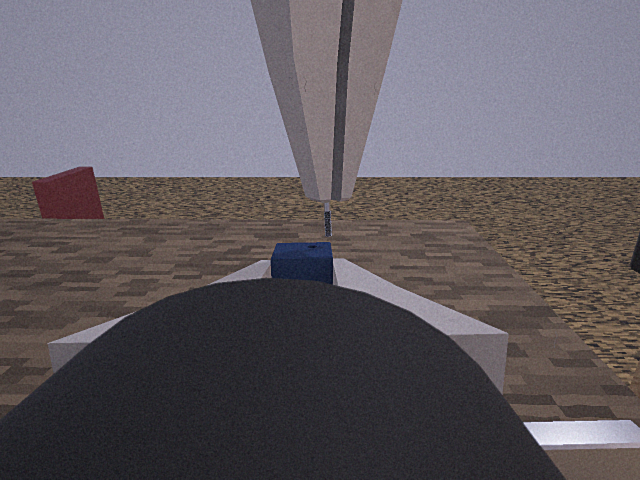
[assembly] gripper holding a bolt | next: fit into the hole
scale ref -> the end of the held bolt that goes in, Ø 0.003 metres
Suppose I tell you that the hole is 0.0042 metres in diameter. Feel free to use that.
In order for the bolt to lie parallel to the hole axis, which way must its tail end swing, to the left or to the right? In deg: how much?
2 degrees right
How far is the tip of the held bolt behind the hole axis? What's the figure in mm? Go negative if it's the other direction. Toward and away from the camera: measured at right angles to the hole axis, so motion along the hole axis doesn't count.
1.5
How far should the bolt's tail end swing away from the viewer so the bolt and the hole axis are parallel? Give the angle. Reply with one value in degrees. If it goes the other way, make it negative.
1
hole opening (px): (311, 246)
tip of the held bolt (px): (328, 235)
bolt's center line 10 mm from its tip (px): (327, 213)
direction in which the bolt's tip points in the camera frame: [0.05, 0.96, 0.27]
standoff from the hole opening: 4.3 mm
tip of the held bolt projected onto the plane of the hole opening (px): (328, 245)
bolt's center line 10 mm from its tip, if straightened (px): (328, 213)
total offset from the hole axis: 7.4 mm
